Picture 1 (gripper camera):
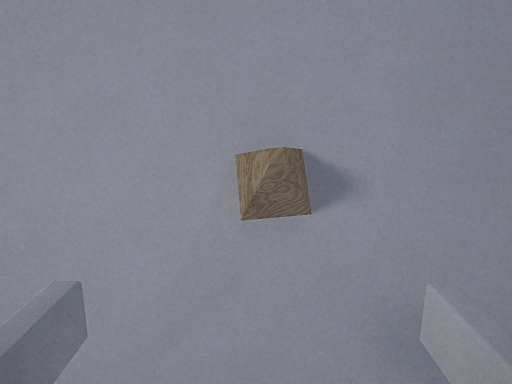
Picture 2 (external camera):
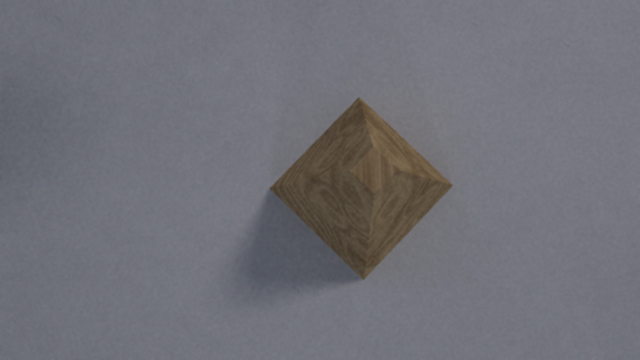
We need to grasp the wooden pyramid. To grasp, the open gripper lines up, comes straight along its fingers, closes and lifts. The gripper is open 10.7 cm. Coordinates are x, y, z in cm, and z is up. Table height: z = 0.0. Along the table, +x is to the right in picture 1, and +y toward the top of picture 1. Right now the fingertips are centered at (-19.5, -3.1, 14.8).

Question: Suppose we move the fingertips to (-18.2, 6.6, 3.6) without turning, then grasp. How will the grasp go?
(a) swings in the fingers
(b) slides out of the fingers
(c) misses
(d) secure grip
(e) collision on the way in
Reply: d

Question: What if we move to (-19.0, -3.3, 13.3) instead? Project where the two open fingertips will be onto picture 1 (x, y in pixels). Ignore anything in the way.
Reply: (120, 314) and (418, 316)

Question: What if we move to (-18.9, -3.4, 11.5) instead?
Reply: (137, 315) and (401, 317)

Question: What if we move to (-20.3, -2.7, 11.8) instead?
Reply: (102, 295) and (366, 297)

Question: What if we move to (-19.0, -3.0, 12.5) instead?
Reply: (128, 303) and (406, 305)
